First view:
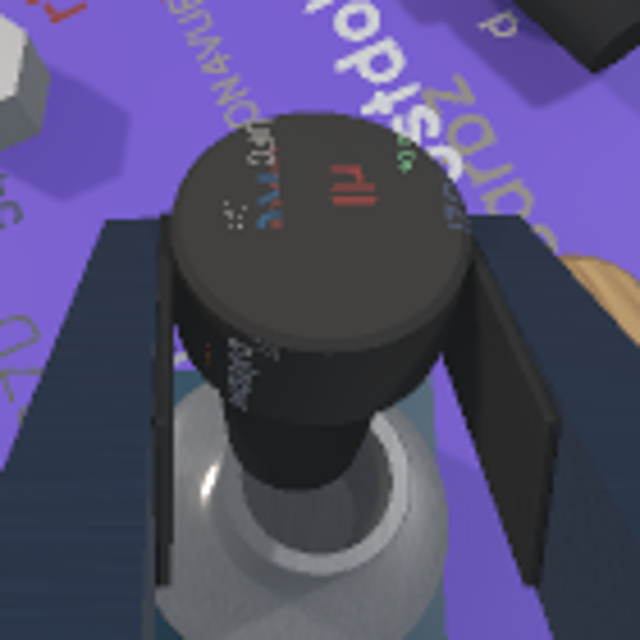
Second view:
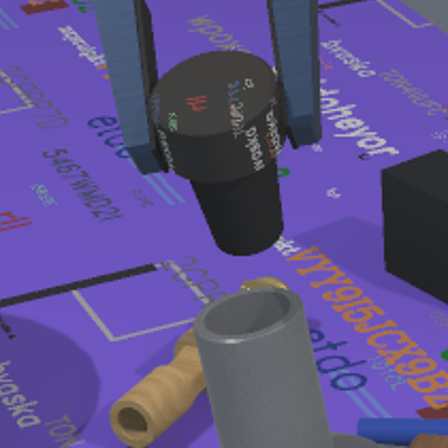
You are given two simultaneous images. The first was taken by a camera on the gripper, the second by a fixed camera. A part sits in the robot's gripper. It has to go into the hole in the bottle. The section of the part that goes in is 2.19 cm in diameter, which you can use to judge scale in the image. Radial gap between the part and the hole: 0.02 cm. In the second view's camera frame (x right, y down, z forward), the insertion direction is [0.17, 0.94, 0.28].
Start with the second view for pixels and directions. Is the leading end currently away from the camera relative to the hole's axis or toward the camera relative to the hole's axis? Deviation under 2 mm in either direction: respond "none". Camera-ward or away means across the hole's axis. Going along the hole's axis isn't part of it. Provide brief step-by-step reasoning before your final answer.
Leading end at (248,231), hole at (247,313)
Gap along the axis ≈ 23.4 mm
Pushed straight in, it lands at (267,315)
Its miss has a component of 6.6 px toward the camera
Scale that way ≈ 1.78 px/mm
Offset = 6.6 / 1.78 = 3.7 mm
Answer: Toward
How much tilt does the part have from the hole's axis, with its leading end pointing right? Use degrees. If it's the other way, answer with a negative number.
2
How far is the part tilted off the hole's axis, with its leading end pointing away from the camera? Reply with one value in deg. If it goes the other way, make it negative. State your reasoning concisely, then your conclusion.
If it were straight, the part would be seen about 66° from end-on
It's seen about 48° from end-on
Its rear end leans 66 - 48 = 18° toward the camera, so its leading end points away from the camera
Answer: 18
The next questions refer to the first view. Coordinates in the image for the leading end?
(293,429)
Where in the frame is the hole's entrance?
(316,477)
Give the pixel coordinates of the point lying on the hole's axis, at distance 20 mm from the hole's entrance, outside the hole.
(331,457)
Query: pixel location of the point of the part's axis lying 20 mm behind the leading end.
(303,351)
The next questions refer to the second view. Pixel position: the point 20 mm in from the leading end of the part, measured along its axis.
(233,171)
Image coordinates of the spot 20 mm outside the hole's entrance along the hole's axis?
(231,241)
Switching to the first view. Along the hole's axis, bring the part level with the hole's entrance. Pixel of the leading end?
(281,456)
